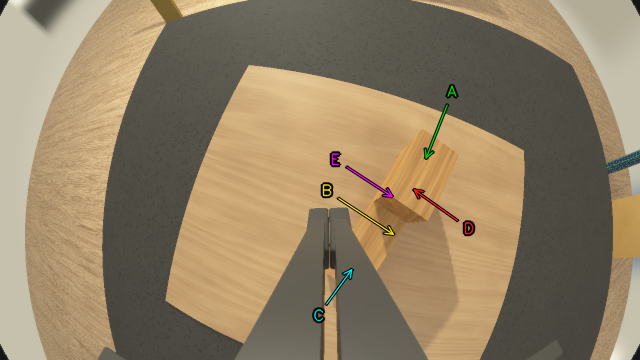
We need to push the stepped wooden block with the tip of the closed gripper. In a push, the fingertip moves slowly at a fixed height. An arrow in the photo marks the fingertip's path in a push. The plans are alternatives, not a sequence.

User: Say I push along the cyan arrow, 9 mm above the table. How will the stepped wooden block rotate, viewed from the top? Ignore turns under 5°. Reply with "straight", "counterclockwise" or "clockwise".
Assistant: straight

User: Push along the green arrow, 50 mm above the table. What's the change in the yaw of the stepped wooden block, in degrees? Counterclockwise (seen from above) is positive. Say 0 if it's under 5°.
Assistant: 0
